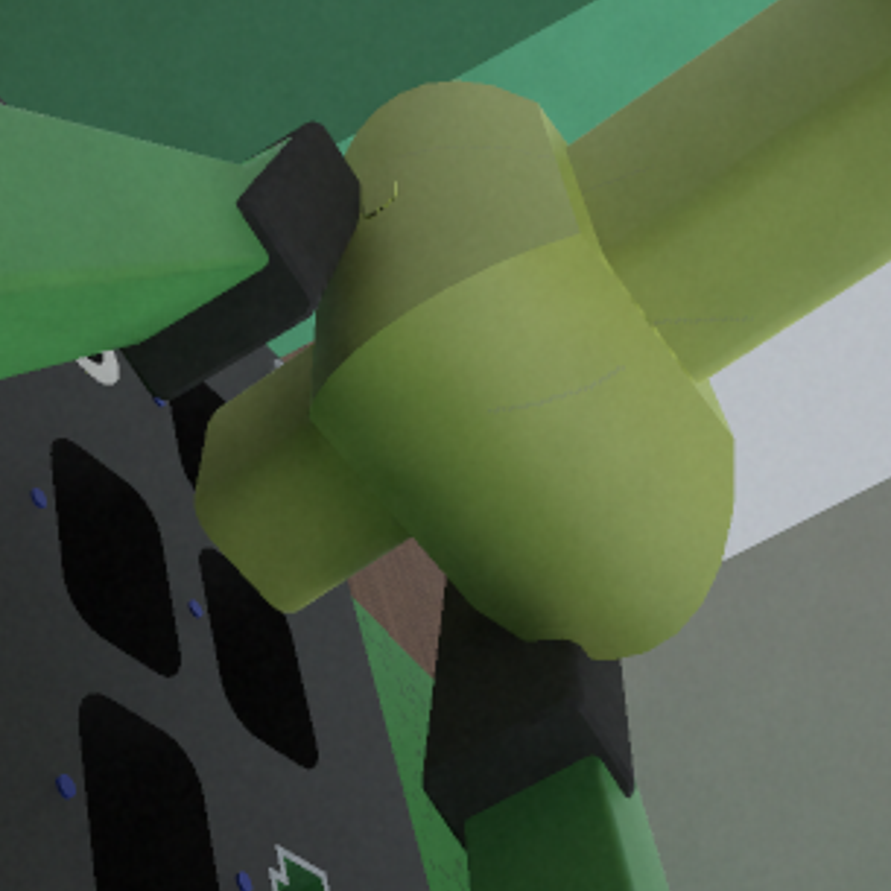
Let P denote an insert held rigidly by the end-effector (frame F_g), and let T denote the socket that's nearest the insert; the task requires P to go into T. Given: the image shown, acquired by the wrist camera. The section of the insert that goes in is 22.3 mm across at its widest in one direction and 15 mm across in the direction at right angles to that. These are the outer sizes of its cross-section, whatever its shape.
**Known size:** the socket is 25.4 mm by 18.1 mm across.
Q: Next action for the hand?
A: Roll the insert 22 degrees counterclockwise, as seen from its rear end. Move the insert 3.4 mm up in the image and 4.2 mm away from the camera. Then push it straight in.

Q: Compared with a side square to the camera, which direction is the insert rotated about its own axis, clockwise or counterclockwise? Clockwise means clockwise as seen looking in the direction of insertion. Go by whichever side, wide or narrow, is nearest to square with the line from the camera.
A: counterclockwise

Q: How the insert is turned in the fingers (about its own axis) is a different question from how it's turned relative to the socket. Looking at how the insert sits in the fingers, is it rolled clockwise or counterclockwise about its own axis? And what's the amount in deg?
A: counterclockwise, 10 degrees

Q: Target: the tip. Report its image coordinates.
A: (248, 512)

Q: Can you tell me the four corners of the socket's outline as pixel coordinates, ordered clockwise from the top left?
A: (46, 421), (156, 503), (187, 693), (66, 615)

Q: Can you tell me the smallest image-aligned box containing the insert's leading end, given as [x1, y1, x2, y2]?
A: [190, 408, 298, 624]

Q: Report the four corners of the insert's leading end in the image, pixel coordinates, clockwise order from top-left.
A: (210, 408), (298, 506), (289, 624), (190, 518)

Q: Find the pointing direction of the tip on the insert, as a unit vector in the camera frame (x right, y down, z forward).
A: [-0.81, 0.55, 0.22]

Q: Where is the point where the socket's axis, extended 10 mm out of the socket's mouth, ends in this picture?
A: (194, 504)

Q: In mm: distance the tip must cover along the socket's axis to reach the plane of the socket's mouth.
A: 16.0 mm

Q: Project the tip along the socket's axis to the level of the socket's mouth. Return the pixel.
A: (117, 593)

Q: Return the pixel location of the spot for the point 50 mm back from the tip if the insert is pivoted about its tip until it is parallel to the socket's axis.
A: (695, 233)

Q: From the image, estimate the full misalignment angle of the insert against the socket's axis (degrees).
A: 2 degrees
